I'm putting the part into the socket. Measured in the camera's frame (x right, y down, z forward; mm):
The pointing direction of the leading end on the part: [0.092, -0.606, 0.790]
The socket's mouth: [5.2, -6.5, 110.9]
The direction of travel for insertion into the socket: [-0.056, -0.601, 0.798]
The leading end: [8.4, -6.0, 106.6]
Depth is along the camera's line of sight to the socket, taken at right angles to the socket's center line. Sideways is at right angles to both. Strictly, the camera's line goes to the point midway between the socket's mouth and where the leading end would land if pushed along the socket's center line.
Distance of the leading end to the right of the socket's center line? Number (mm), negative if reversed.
3
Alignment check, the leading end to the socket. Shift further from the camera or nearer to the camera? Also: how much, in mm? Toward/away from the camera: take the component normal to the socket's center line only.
2 mm further
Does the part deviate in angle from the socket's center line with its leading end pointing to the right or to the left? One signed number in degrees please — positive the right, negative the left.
8.4
